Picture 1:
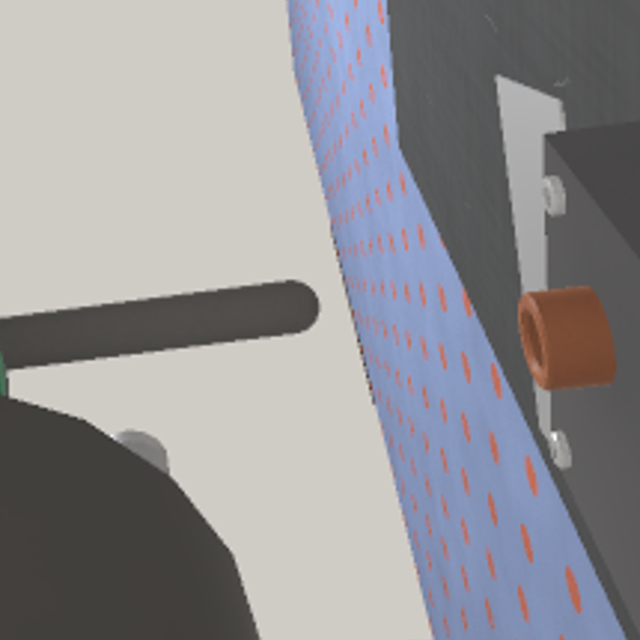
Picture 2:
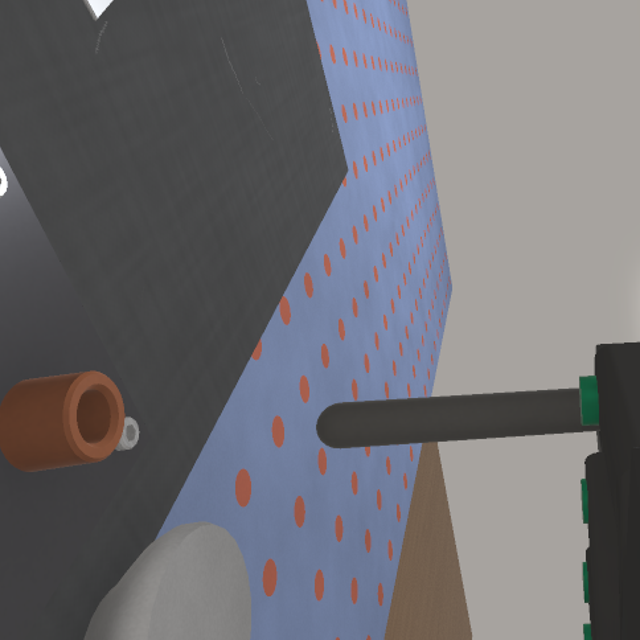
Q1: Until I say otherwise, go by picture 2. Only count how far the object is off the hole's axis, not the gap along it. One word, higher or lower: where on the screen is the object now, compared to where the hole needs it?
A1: lower
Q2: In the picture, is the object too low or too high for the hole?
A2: It's too low in the picture.
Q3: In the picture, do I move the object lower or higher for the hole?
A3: Move it higher in the picture.
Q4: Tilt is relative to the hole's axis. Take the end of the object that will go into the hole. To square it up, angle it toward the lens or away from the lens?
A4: Toward the lens
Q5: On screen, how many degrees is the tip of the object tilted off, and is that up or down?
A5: 4.9°, up
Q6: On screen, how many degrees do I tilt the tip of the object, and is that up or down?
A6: 4.9°, down
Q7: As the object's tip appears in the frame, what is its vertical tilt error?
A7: Tip tilted up
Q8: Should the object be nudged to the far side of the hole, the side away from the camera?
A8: No
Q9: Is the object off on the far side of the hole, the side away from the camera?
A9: Yes
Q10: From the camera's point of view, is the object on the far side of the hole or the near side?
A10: The far side
